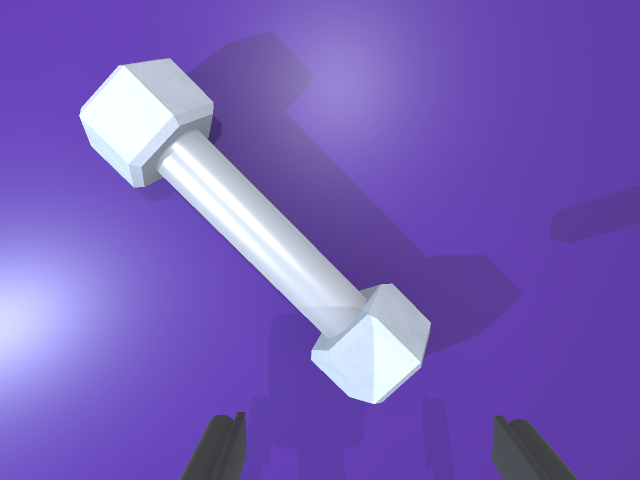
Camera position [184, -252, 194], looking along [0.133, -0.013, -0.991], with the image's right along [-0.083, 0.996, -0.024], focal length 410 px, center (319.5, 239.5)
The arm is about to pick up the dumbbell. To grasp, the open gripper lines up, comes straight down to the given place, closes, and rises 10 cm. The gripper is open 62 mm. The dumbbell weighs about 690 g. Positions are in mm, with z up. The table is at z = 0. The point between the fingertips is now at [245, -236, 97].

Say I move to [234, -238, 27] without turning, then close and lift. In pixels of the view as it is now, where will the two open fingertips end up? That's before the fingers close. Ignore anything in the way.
[276, 307] and [425, 308]

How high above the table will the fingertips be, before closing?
27 mm

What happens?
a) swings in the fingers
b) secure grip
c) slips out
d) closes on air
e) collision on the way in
c
